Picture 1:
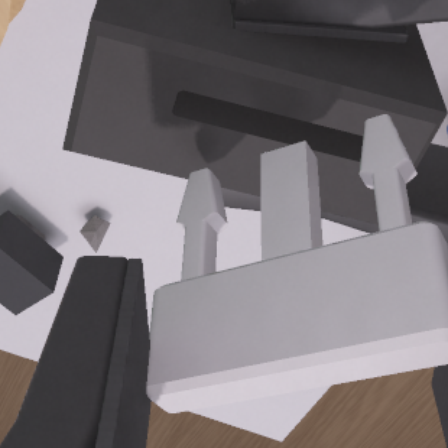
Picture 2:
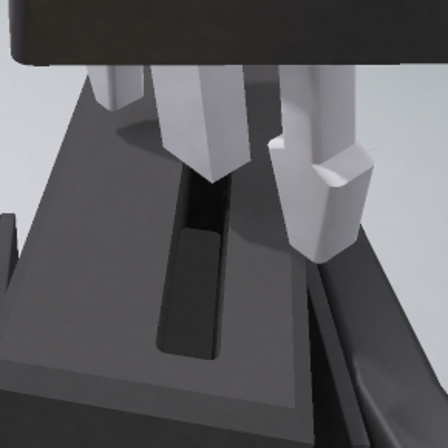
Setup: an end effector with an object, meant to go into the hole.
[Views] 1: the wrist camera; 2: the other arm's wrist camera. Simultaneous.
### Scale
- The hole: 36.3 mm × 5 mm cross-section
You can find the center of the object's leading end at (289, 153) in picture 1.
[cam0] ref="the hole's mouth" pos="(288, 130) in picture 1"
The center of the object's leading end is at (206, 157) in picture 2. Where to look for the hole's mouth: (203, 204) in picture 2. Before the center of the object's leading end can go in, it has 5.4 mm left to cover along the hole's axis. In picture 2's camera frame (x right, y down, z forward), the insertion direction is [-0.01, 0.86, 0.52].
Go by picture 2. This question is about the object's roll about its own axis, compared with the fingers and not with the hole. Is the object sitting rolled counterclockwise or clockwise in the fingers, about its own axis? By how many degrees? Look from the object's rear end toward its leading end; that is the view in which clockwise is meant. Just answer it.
Counterclockwise, 26°
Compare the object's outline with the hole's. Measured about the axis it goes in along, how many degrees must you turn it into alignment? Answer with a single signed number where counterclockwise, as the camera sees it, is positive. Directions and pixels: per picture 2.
-43 degrees
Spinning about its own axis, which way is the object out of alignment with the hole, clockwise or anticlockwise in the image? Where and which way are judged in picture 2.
It's out anticlockwise.
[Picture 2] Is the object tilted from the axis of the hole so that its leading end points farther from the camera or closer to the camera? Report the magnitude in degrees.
Farther, 3°
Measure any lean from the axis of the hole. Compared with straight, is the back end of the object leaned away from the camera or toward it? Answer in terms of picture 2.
Toward the camera
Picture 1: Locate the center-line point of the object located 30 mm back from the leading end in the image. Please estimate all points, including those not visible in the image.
(295, 342)
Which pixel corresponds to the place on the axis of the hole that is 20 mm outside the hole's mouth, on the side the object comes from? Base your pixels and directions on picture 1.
(294, 222)
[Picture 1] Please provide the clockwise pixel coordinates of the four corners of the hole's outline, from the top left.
(178, 89), (403, 146), (390, 169), (170, 114)
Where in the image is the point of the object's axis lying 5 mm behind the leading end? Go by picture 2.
(200, 113)
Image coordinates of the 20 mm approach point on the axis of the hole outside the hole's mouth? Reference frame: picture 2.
(223, 16)
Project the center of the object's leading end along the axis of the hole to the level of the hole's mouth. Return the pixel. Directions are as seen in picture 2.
(201, 203)
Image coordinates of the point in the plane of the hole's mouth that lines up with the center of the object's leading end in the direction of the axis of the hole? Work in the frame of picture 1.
(287, 131)
